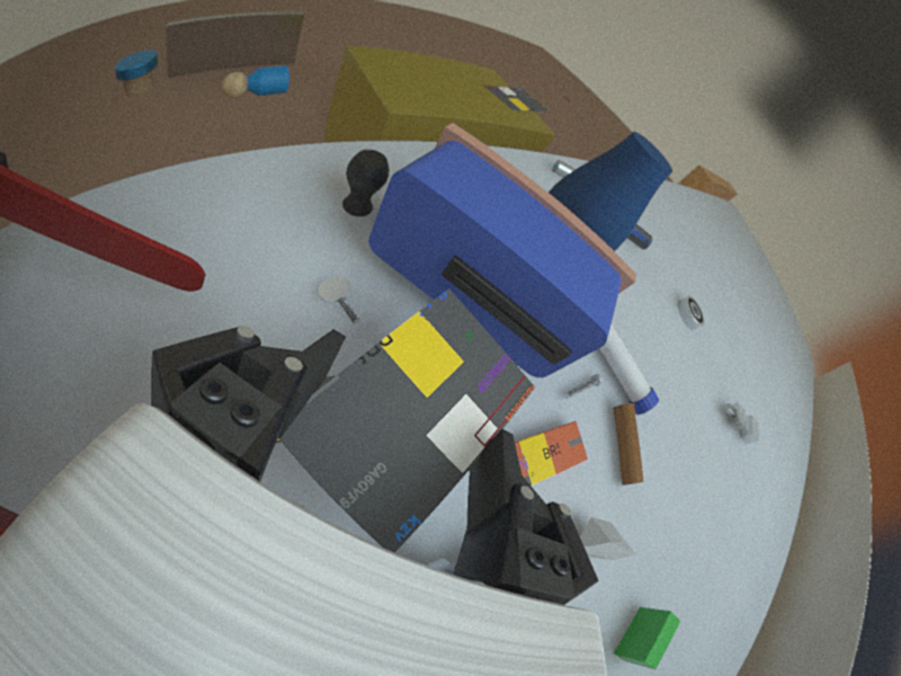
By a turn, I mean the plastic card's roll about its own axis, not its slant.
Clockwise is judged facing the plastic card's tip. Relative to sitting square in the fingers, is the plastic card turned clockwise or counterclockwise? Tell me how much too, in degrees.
counterclockwise, 2.1 degrees

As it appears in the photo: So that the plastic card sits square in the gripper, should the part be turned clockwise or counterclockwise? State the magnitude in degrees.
counterclockwise, 2.1 degrees

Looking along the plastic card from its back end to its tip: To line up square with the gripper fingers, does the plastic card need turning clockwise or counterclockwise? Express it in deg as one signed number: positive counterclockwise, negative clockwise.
2.1
